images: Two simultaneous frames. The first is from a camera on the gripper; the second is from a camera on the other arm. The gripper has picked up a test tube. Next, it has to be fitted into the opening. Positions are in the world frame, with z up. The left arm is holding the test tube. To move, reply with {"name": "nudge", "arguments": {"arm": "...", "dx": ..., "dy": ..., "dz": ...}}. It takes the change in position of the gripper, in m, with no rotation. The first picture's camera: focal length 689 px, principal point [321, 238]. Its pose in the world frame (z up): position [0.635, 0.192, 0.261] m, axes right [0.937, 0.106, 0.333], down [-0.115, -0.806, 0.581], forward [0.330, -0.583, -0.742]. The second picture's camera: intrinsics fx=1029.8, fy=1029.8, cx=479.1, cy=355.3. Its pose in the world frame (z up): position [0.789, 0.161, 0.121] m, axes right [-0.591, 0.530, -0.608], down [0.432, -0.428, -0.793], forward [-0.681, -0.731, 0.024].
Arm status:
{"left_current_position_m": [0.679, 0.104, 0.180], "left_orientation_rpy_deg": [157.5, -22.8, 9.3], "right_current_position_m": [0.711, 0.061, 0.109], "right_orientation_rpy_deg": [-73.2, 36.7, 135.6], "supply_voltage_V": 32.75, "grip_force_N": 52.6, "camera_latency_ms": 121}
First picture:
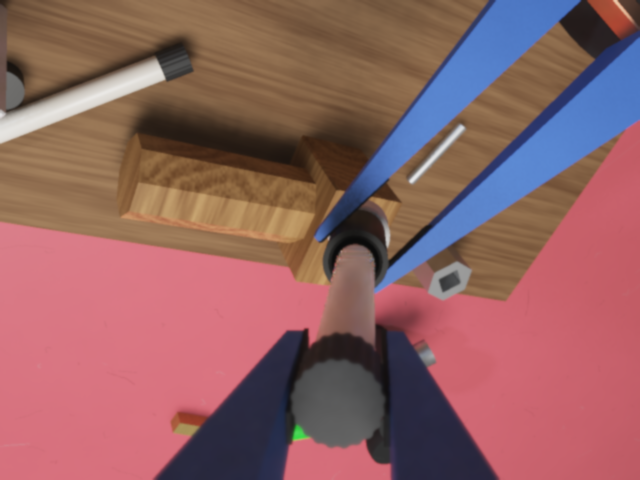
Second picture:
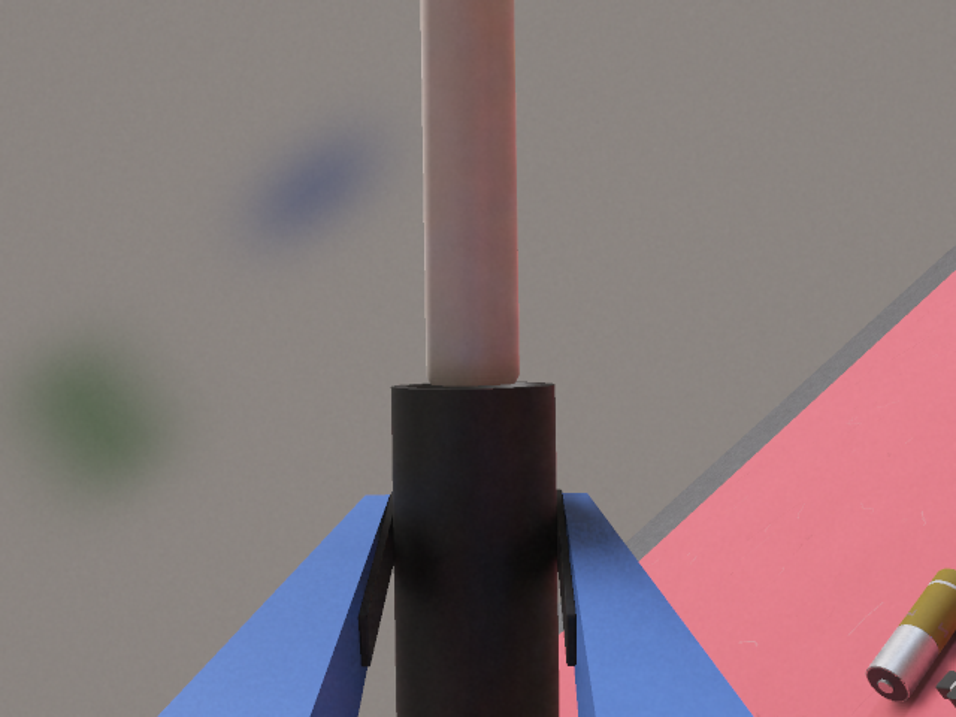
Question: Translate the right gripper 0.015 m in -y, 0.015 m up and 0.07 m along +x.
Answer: {"name": "nudge", "arguments": {"arm": "right", "dx": 0.070, "dy": -0.015, "dz": 0.015}}

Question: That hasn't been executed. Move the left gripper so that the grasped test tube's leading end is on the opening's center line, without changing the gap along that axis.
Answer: {"name": "nudge", "arguments": {"arm": "left", "dx": 0.000, "dy": 0.000, "dz": 0.000}}
